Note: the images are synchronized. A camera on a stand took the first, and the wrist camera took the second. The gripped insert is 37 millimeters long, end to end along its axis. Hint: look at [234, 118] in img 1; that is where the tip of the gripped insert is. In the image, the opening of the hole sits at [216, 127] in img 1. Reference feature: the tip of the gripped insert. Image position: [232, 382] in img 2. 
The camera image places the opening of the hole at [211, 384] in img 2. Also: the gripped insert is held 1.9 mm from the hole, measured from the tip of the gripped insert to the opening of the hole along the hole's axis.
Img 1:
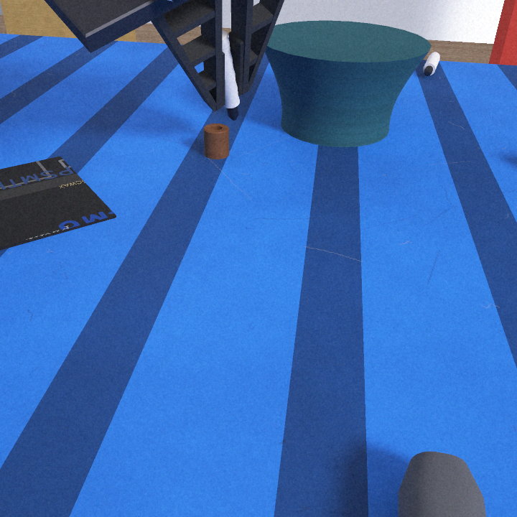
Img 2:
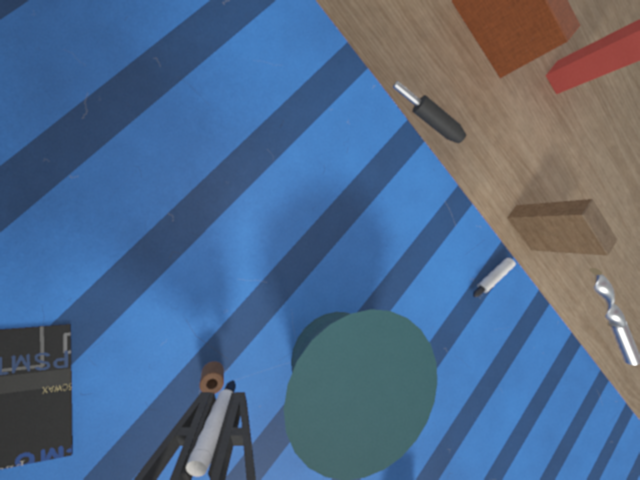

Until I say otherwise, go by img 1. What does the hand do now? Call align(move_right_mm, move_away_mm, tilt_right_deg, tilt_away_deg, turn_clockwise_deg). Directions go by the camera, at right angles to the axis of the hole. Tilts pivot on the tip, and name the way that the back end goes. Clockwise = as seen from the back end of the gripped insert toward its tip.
align(-7.0, -4.9, 9, 21, 0)
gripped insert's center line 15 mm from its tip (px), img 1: [228, 87]
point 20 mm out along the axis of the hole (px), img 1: [215, 75]
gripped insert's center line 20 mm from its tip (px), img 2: [216, 421]
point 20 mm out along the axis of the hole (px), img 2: [209, 412]
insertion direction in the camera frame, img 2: [-0.33, -0.04, 0.94]
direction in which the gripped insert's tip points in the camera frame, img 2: [0.00, -0.25, 0.97]
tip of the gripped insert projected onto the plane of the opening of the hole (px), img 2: [232, 379]
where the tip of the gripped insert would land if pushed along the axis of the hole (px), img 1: [234, 123]
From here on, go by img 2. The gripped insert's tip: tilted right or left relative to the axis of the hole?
right
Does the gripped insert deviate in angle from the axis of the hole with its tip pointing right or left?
right
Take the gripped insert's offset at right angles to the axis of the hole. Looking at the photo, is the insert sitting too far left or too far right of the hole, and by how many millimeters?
Too far right, 8.5 mm
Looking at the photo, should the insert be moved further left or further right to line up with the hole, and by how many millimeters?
Further left, 8.5 mm
